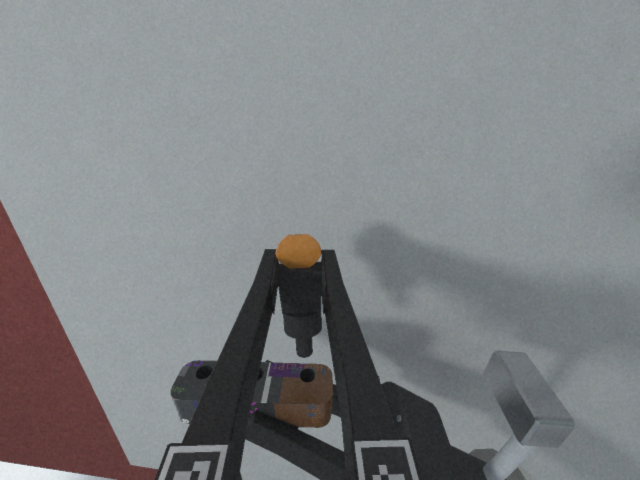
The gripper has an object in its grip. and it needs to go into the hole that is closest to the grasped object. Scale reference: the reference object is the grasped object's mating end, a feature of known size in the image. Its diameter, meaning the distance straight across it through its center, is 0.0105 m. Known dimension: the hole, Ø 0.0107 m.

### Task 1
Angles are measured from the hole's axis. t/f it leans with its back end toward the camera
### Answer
false

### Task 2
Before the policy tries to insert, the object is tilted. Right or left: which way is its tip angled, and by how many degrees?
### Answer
Right, 3 degrees

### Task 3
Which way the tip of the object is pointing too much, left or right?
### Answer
It points too much to the right.

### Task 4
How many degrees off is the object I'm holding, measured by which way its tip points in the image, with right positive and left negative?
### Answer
3°

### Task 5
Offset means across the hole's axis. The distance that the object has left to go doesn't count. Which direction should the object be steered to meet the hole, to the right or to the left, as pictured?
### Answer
It should be steered to the right.

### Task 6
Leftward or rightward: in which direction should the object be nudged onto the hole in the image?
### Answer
Rightward

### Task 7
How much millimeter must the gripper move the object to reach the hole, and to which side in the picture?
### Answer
1.8 mm to the right
